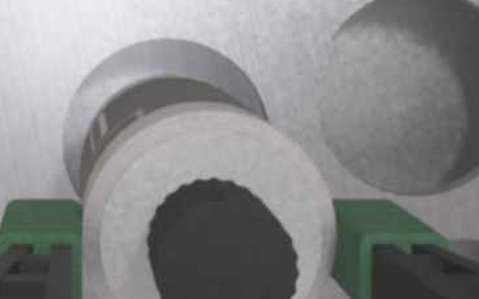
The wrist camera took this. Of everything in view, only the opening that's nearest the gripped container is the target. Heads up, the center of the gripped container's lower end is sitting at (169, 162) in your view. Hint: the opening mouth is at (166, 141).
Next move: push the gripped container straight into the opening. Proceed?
Yes. It's lined up and straight, so slide it straight in.
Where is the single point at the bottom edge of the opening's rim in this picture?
(165, 244)
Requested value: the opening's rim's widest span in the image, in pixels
208 px
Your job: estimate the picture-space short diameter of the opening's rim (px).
204 px
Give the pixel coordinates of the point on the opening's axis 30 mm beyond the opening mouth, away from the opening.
(184, 173)
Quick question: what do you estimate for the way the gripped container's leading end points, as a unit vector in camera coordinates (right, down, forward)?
[0.00, -0.08, 1.00]
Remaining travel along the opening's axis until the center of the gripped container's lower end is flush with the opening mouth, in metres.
Can't tell exactly when looking along the axis: probably 0.0080 to 0.0270 m. A look from the side would help.
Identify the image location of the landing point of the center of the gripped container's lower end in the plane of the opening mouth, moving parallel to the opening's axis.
(163, 151)
